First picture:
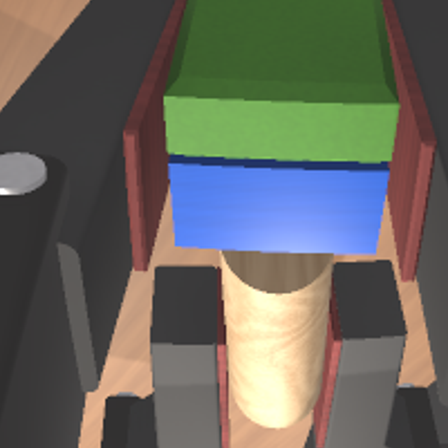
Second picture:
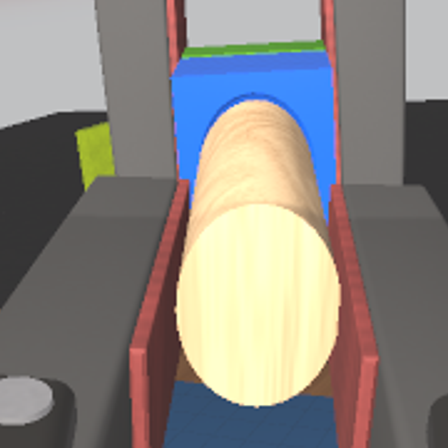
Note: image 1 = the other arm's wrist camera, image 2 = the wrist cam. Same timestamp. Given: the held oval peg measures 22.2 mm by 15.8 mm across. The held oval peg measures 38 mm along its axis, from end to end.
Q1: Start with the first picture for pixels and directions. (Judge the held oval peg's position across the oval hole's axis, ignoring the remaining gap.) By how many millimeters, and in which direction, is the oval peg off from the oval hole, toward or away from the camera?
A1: 2.3 mm toward the camera
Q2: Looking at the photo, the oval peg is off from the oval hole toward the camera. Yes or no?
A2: Yes
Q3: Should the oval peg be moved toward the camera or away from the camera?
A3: away from the camera
